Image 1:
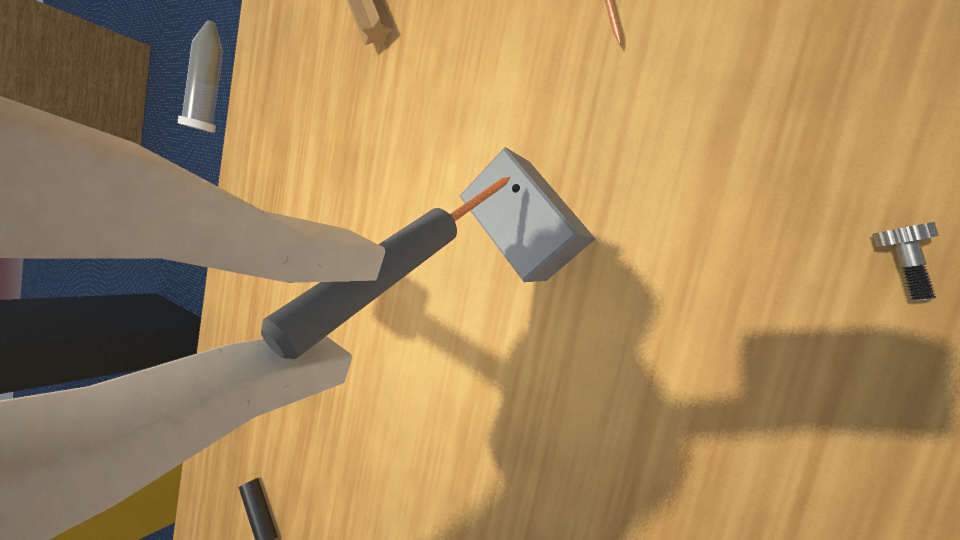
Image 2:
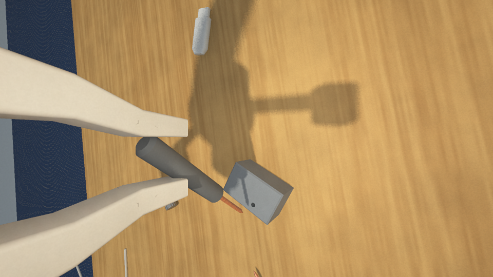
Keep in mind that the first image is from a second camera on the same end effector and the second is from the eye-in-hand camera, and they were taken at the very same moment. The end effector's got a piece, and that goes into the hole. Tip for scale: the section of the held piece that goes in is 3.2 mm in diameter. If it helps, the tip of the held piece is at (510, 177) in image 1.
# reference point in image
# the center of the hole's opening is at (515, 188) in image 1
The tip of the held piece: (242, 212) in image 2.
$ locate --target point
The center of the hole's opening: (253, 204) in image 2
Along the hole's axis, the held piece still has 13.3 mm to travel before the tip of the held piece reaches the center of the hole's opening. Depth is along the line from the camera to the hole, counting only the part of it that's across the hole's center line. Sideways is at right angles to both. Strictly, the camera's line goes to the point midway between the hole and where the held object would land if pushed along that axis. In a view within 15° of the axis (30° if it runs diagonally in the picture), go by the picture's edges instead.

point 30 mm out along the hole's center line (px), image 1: (481, 173)
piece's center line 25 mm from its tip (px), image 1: (472, 203)
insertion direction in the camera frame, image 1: [0.49, 0.00, 0.87]
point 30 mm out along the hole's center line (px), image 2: (234, 216)
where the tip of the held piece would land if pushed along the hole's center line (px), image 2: (250, 207)
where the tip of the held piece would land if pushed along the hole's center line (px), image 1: (523, 183)
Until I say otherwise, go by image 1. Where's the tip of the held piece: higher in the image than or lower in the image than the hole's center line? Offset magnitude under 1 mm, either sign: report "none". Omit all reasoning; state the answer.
higher
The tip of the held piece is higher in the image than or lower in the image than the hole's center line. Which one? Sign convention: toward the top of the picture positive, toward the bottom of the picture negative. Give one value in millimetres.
3.1
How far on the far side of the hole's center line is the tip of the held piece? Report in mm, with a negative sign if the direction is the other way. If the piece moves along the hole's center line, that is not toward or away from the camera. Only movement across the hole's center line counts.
-2.3
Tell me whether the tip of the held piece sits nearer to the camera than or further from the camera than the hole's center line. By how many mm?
2.3 mm nearer
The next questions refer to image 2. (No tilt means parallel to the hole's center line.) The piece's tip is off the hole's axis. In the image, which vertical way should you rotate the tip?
Up
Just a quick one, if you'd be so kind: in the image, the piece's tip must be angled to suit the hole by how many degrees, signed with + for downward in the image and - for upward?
-28°
